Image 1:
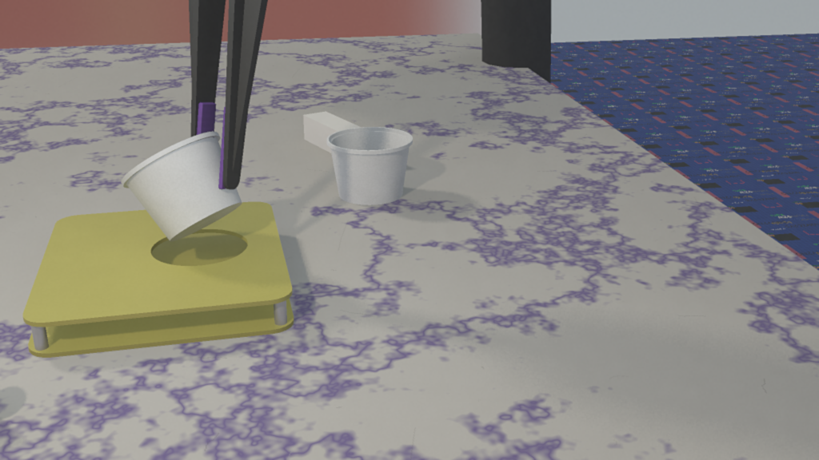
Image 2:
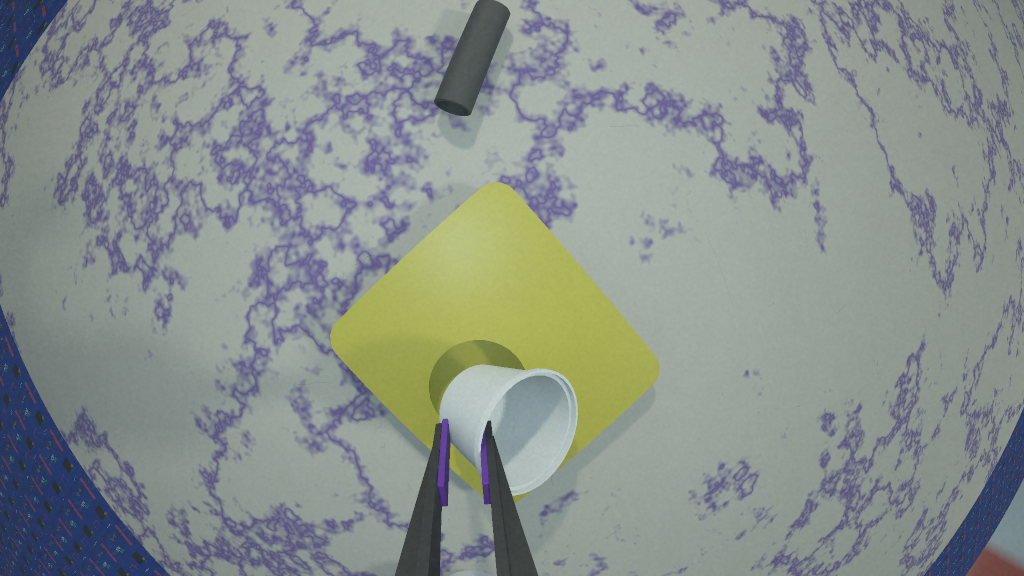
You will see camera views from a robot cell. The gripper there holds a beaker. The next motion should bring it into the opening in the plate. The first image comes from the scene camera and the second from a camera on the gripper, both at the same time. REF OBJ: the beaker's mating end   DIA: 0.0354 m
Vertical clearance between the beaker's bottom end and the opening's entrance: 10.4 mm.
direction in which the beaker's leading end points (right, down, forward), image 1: [0.49, 0.87, 0.01]
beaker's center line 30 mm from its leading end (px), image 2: [528, 432]

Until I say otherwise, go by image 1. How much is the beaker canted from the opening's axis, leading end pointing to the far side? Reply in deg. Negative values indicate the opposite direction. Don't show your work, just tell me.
-27
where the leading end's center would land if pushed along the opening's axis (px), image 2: [476, 398]
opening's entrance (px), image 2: [478, 388]

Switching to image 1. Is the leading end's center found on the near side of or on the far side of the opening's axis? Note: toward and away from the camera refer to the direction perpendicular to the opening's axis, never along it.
far side

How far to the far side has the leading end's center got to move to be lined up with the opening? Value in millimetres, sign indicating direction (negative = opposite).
-2.7
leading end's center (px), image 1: [206, 221]
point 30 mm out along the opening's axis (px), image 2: [480, 414]
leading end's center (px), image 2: [477, 407]
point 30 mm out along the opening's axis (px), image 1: [193, 182]

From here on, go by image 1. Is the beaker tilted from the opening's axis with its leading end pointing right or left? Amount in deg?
right, 23°
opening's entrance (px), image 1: [199, 246]
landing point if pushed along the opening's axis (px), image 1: [208, 243]

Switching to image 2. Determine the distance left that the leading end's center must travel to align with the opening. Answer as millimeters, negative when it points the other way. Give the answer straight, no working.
-1.1
